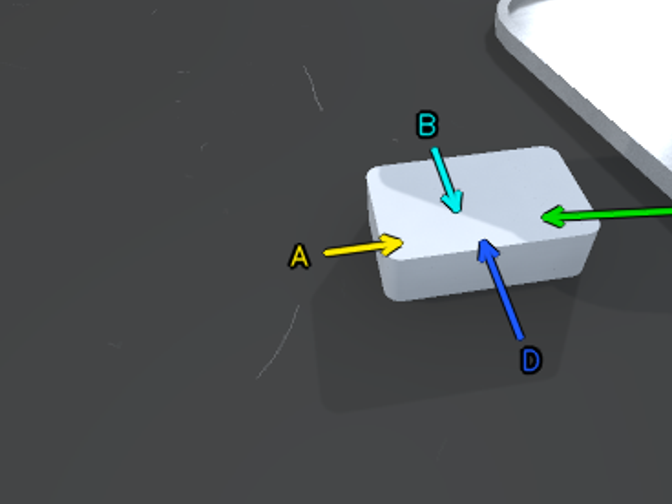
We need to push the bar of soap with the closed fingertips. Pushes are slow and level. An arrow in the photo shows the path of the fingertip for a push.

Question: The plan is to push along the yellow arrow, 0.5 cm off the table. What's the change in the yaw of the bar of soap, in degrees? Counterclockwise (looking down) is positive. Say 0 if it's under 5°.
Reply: 0
